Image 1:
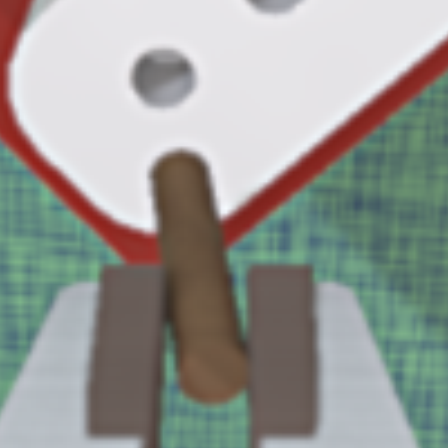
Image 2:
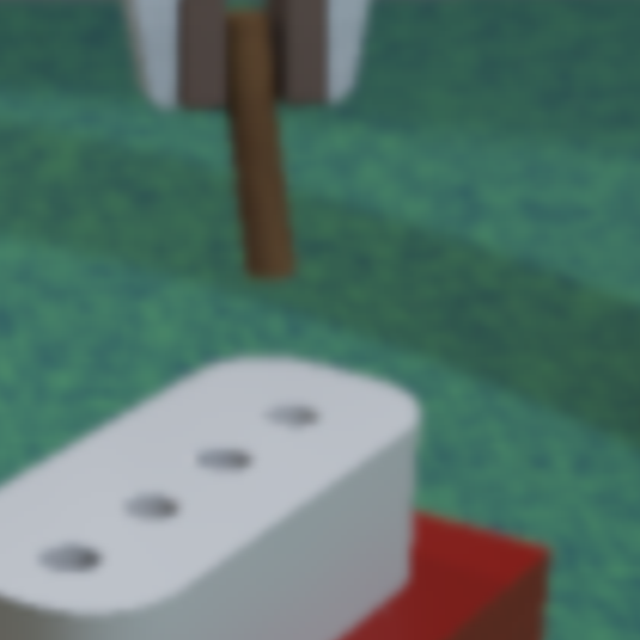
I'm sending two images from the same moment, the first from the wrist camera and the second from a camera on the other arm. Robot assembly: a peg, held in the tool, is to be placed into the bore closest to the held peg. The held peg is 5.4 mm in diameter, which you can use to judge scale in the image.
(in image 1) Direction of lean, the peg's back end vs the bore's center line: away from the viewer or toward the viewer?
away

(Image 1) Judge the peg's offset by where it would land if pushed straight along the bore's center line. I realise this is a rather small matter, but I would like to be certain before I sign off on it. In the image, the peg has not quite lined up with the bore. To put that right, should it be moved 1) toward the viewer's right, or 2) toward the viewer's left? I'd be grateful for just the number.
2

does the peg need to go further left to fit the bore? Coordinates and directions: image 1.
yes

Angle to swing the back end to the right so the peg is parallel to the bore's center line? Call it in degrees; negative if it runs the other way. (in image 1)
-8

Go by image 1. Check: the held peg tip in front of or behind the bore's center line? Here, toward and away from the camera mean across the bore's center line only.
behind

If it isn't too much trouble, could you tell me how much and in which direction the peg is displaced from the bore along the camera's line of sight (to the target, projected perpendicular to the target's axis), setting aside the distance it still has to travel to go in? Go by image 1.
2.8 mm away from the camera

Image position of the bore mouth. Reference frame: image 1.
[163, 79]

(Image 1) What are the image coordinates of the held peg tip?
[179, 175]

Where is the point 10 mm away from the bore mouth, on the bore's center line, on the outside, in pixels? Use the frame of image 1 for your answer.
[158, 120]

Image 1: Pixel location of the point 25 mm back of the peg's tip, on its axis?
[210, 351]

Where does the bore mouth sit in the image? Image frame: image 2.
[292, 414]

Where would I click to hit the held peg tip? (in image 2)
[271, 273]

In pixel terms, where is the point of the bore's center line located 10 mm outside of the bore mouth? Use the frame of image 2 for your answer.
[296, 327]

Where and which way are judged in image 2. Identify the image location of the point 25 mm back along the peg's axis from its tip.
[243, 41]

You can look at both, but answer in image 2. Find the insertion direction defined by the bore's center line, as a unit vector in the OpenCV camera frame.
[-0.08, 0.91, 0.40]

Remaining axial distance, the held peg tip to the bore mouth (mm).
15.1 mm

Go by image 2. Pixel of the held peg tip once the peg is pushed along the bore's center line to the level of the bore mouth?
[266, 404]

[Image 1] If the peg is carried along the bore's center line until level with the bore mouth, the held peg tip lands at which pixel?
[185, 110]

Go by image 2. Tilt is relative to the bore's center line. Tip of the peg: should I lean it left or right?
Left.

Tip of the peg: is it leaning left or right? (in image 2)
Right.
